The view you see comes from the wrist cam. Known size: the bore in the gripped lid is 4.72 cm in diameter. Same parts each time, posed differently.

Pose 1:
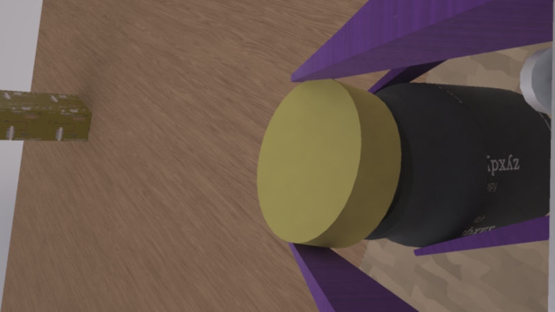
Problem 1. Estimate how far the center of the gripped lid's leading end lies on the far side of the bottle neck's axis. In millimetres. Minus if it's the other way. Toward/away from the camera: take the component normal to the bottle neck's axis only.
0.0

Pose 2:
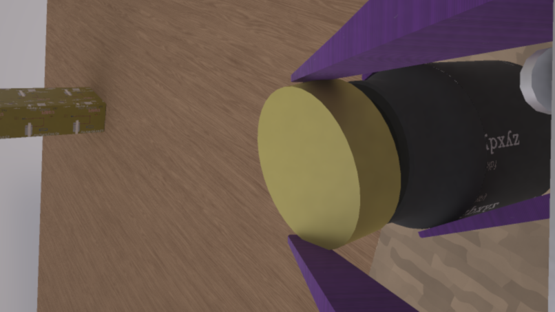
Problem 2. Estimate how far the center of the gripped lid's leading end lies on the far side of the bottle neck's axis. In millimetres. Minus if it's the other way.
0.0

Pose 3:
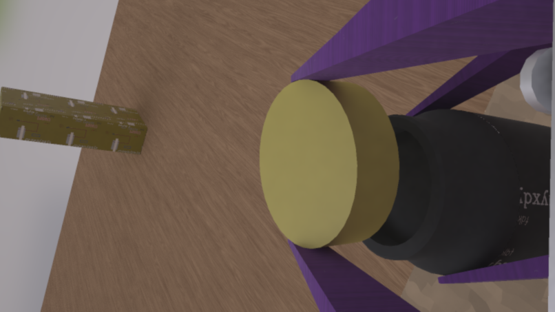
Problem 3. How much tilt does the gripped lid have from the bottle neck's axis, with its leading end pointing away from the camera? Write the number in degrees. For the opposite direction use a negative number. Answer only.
+4.2
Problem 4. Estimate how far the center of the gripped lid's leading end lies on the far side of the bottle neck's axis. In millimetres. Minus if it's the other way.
+1.6

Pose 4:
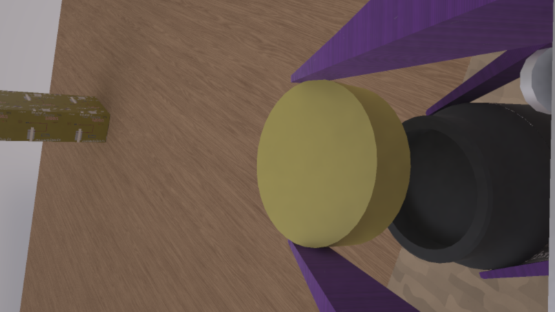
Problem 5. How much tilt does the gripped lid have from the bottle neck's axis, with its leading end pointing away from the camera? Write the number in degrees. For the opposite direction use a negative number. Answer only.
+9.4
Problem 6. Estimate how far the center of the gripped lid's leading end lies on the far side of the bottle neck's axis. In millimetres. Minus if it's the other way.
+10.5

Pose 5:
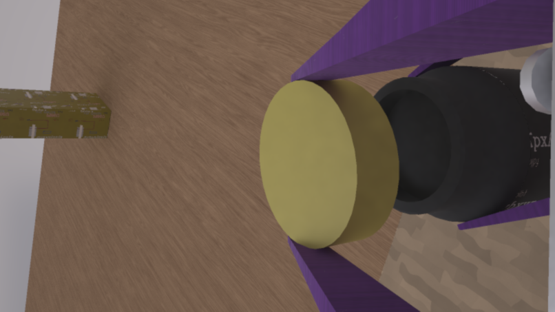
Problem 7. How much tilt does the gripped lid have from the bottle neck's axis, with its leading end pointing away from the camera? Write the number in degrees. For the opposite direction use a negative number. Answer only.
-0.3
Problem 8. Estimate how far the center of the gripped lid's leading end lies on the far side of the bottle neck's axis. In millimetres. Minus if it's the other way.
+0.4

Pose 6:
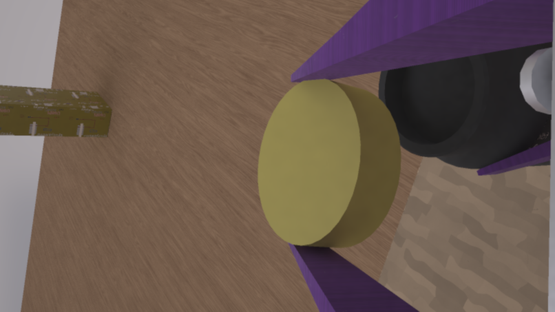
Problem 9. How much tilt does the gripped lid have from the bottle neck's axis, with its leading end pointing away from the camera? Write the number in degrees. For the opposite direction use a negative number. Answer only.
+0.9
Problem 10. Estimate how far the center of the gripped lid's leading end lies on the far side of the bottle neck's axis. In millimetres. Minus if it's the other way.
+4.1

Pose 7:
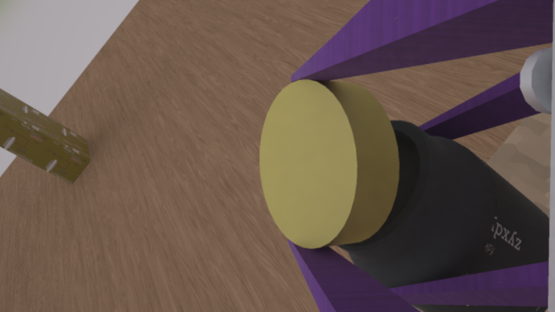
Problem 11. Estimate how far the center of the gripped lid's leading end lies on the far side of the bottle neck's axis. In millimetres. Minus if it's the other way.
+0.2

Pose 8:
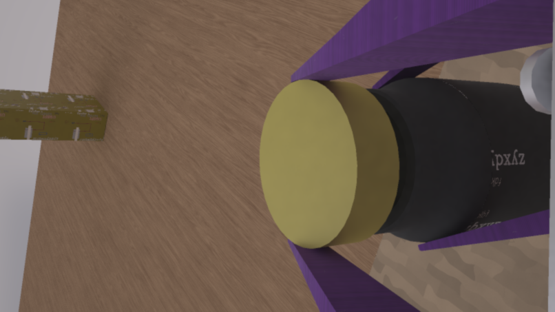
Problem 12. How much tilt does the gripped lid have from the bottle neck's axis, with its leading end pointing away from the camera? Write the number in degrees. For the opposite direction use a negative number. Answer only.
0.0
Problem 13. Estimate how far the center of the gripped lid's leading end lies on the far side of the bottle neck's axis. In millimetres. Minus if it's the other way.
0.0
